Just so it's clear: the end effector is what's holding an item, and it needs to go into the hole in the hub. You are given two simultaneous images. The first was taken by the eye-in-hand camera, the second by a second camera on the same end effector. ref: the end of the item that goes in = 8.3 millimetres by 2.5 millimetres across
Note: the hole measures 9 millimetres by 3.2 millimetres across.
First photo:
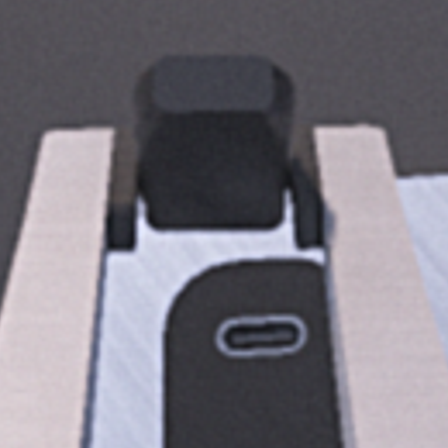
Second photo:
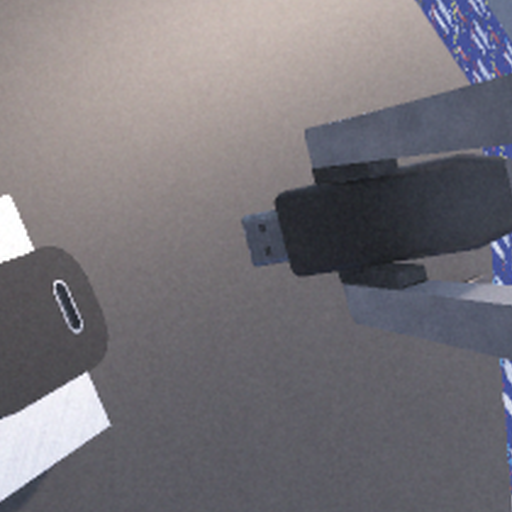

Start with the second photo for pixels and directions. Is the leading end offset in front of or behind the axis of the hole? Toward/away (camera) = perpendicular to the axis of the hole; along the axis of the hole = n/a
Behind
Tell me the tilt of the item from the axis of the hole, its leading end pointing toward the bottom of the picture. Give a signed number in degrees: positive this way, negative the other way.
-11
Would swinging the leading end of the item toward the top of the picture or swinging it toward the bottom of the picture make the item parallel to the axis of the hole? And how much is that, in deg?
Down, 11°
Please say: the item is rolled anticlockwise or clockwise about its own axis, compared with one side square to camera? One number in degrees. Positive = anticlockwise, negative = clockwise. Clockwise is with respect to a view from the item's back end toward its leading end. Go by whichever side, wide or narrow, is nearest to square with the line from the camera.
7
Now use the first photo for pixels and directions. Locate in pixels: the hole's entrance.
(261, 335)
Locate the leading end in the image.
(215, 220)
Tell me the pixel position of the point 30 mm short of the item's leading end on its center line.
(213, 122)
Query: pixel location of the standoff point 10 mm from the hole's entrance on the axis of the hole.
(244, 315)
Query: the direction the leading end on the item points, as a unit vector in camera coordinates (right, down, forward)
[-0.01, 0.33, 0.94]
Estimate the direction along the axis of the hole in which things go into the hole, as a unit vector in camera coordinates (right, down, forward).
[0.19, 0.33, 0.92]
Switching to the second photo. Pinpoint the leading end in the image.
(249, 241)
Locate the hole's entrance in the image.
(67, 306)
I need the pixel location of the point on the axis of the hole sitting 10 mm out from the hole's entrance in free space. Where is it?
(111, 287)
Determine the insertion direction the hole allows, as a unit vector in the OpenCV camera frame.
[-0.73, 0.39, 0.56]
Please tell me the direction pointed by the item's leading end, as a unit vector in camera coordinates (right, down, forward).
[-0.79, 0.20, 0.57]
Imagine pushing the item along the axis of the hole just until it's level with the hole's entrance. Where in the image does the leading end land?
(81, 312)
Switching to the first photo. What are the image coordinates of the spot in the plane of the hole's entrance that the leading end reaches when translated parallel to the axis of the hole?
(279, 307)
